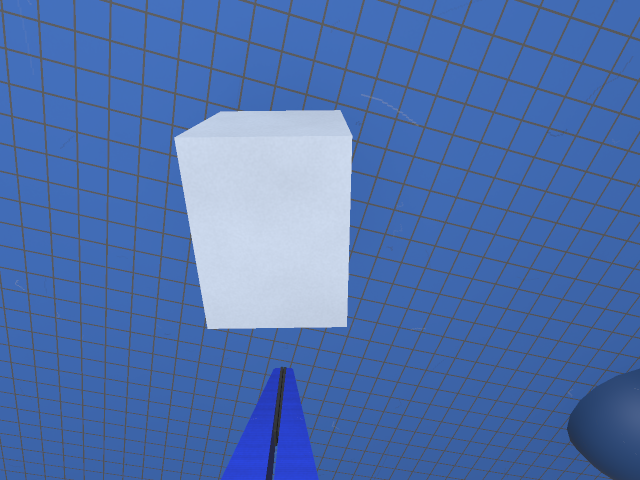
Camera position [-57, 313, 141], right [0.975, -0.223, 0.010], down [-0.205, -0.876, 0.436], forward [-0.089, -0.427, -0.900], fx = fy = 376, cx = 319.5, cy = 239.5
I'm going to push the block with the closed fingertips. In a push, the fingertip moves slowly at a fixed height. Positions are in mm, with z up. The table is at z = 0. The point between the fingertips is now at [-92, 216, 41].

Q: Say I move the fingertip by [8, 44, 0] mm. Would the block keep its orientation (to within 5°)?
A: Yes

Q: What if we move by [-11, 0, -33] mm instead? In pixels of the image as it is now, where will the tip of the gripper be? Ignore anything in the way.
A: [265, 321]

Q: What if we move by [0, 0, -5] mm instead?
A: [285, 362]

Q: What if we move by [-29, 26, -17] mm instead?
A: [196, 302]

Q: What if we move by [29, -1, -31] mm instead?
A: [356, 308]
